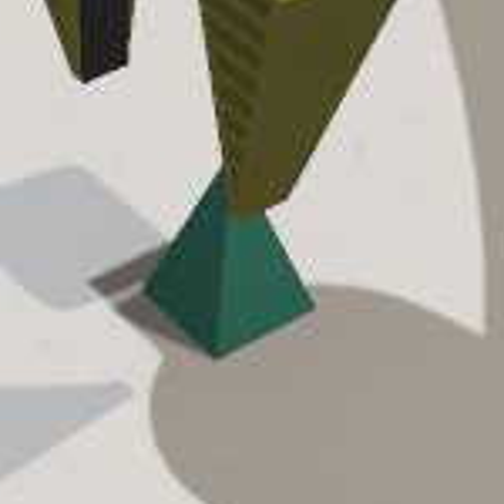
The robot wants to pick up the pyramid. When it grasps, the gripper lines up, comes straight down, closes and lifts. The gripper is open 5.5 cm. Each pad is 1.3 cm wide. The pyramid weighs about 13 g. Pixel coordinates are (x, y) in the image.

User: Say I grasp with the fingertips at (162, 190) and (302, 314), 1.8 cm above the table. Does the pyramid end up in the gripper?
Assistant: Yes.
